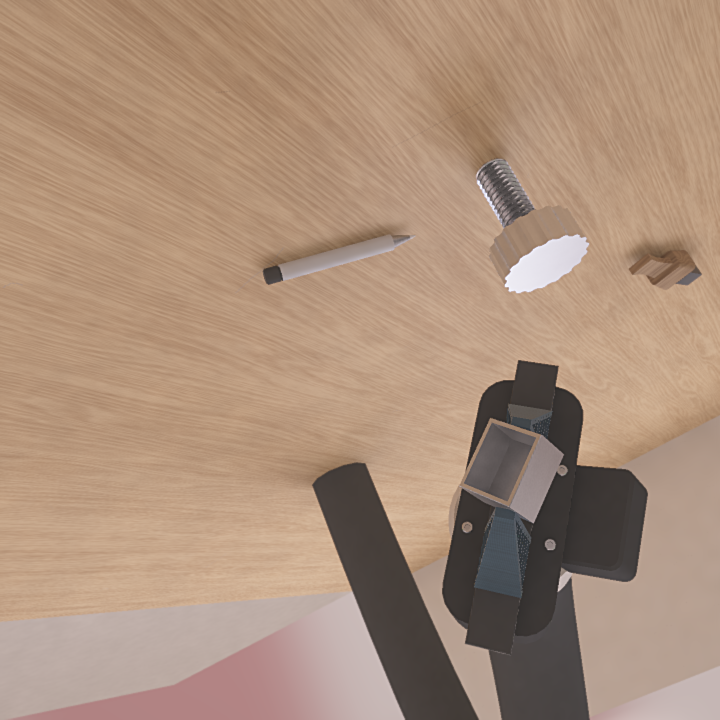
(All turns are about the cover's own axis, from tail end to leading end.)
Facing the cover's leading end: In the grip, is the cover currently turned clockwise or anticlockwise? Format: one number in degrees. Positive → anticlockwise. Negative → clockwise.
-16
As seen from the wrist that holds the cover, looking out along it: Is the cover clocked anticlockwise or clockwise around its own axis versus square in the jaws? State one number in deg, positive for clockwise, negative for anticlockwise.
-16
